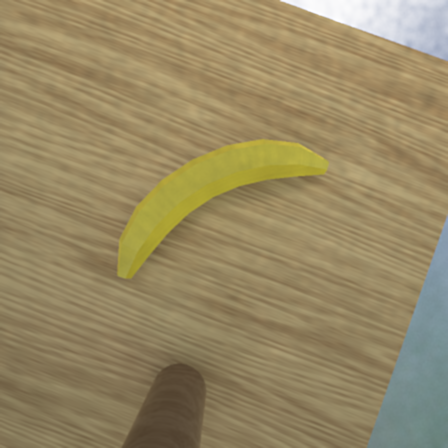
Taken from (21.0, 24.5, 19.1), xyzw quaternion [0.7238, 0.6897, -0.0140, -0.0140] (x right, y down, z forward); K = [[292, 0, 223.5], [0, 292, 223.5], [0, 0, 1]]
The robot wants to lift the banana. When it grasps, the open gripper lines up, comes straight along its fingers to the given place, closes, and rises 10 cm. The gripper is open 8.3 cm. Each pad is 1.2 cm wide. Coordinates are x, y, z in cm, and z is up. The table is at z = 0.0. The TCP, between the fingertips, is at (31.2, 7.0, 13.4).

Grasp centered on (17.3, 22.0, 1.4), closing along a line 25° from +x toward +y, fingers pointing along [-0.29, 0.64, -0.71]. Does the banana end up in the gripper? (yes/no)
yes
